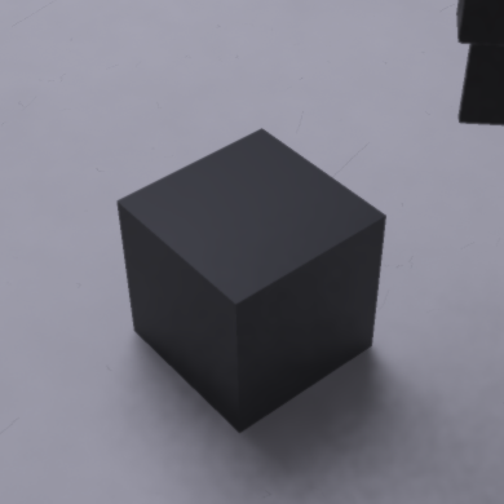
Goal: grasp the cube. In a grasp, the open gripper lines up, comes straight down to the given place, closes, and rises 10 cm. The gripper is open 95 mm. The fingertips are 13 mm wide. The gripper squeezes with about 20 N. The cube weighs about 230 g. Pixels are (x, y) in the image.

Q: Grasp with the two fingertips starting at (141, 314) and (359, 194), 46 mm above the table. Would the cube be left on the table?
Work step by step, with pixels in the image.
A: Way in: clear.
The fingers overlap it by 17 mm from their tips.
Width at the pads: 62 mm
Once gripped, the pads press on it head-on.
Weight: about 230 g
Center of mass: (251, 277), 4 mm horizontally from the middle of where it's gripped
The pads can hold that.
Answer: No
